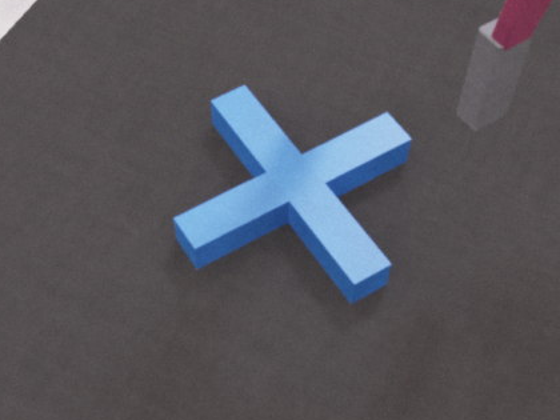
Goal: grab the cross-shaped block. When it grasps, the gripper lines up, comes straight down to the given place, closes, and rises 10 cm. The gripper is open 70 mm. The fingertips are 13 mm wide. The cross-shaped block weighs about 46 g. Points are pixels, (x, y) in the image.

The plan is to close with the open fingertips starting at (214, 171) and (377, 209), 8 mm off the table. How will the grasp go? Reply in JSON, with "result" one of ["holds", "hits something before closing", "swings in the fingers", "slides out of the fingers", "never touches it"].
{"result": "holds"}
